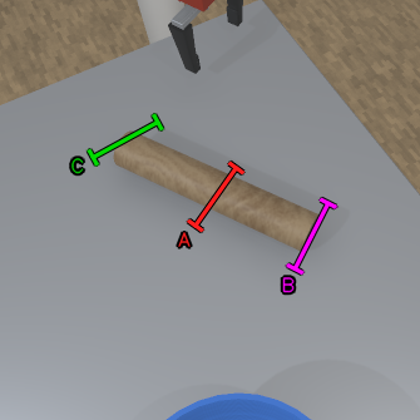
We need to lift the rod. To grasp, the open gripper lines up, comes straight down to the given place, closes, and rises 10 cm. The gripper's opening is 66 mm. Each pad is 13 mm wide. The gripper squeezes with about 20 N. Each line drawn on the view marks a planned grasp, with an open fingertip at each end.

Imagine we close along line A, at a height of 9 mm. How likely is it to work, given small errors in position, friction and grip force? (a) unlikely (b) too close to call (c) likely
c
